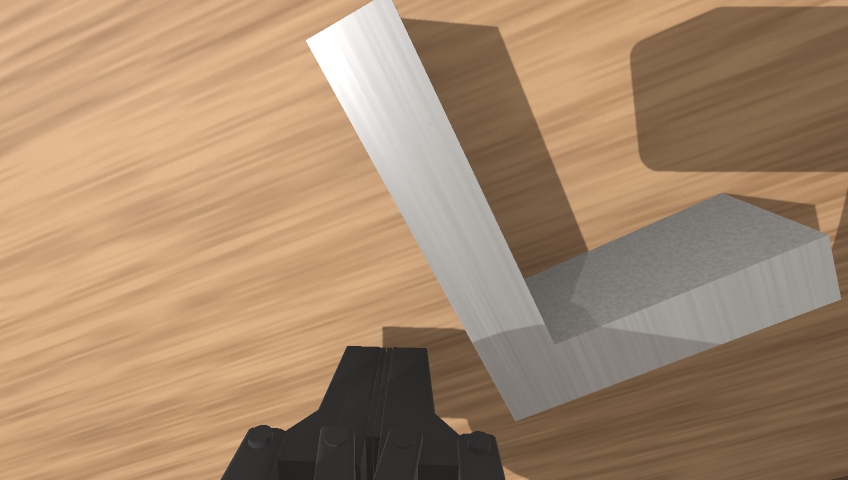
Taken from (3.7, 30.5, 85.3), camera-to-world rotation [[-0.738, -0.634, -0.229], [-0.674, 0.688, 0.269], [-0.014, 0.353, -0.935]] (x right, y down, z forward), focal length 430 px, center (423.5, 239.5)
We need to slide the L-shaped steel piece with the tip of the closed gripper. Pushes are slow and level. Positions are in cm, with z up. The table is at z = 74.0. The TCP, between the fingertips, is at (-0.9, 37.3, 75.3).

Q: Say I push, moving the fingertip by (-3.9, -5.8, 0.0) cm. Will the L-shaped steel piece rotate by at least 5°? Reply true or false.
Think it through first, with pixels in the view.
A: The push goes from (386, 382) to (638, 335).
In the view, it goes mostly right.
The center of mass is at (536, 246). Projected to the push's height, it's at (533, 241).
The push's line passes below the center of mass.
Pushing right, below the center of mass, turns it counterclockwise.
Answer: true

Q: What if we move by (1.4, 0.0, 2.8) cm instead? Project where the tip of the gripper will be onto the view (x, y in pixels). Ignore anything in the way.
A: (326, 432)

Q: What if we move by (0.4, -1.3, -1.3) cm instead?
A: (409, 321)
